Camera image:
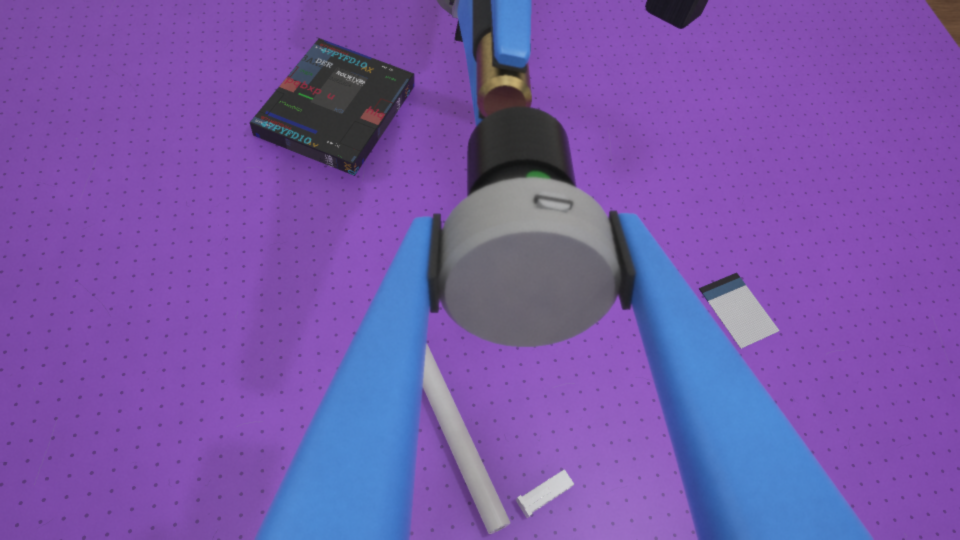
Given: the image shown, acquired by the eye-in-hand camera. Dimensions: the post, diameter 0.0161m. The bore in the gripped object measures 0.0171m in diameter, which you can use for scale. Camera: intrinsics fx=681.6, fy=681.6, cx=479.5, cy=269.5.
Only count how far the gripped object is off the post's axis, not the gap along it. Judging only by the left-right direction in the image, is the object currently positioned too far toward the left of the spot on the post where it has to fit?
No
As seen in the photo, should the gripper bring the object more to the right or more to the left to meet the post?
It should bring it more to the left.
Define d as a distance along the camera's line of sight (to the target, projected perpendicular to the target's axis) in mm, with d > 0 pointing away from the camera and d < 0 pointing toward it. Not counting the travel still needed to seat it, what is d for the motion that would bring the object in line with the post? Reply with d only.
1.7
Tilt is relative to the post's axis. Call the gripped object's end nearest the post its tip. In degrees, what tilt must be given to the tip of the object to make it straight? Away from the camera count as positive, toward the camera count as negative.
-2°
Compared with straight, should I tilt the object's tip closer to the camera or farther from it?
Closer to the camera.
